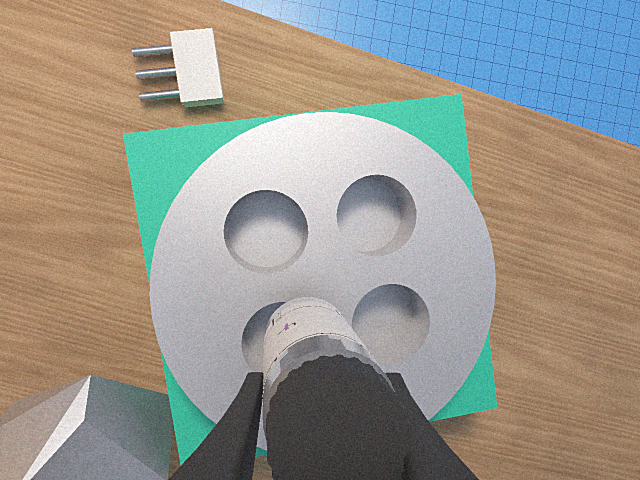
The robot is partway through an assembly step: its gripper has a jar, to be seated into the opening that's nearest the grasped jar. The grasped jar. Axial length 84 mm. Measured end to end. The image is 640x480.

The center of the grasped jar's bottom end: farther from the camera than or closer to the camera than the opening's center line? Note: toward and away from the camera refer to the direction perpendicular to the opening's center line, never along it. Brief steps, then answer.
Leading end at (306, 337), opening at (283, 342)
Gap along the axis ≈ 18.0 mm
Pushed straight in, it lands at (302, 326)
Its miss has a component of 11.2 px closer to the camera
Scale that way ≈ 2.26 px/mm
Offset = 11.2 / 2.26 = 5.0 mm
Final answer: Closer
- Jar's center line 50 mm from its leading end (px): (321, 385)
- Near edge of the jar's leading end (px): (298, 302)
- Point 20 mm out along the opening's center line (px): (285, 357)
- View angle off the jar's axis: 16°
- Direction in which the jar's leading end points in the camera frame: [-0.12, -0.06, 0.99]
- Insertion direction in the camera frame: [-0.12, -0.06, 0.99]
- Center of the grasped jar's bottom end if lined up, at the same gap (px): (285, 355)
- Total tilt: 0°
